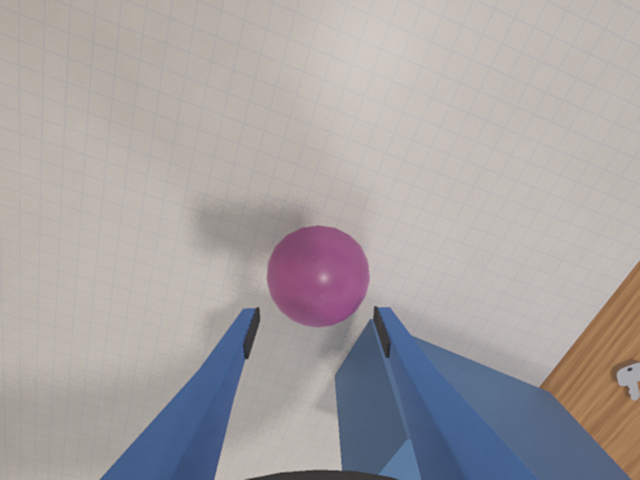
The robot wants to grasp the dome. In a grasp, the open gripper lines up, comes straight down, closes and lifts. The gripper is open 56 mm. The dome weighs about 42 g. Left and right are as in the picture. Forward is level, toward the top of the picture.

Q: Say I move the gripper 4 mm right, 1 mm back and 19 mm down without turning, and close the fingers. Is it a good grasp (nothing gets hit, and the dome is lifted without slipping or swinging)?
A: No.
